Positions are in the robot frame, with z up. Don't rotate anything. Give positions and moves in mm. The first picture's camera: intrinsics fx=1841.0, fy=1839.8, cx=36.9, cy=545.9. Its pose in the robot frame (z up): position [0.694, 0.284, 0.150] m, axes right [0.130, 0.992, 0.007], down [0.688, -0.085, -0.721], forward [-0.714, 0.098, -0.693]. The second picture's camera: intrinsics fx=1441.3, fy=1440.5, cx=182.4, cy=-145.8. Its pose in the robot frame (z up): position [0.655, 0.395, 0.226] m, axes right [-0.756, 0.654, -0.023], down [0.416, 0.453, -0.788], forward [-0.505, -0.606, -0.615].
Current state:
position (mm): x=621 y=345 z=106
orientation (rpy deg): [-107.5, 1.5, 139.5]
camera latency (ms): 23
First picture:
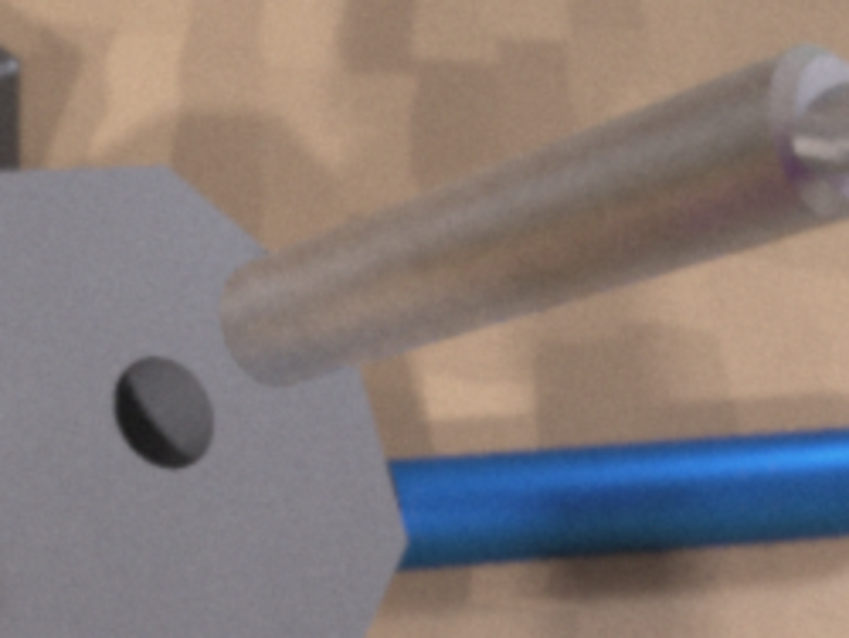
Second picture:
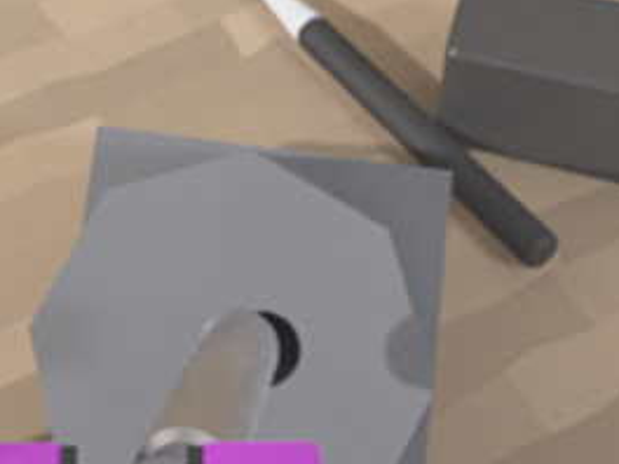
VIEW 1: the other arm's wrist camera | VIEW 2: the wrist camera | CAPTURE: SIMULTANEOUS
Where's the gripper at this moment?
x=621 y=345 z=106
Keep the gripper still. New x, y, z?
x=621 y=345 z=106
